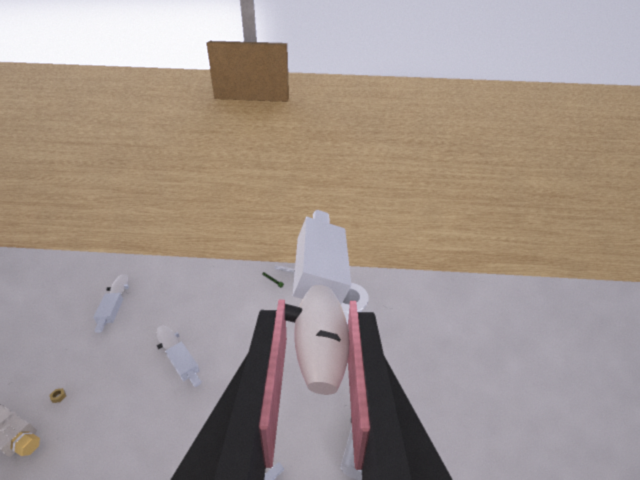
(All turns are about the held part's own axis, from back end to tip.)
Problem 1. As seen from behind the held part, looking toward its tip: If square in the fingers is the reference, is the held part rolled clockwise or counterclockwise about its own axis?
clockwise
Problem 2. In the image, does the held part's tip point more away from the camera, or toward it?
away
